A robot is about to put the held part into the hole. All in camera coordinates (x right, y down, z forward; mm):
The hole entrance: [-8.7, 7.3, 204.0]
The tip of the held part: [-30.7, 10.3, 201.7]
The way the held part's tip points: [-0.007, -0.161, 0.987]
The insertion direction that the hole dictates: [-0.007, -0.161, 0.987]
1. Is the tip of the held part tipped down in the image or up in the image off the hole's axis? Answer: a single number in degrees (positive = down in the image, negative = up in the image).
0
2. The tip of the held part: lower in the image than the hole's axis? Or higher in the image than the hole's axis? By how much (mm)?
2.6 mm lower
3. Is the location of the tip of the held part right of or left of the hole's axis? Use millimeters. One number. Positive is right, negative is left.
-22.0
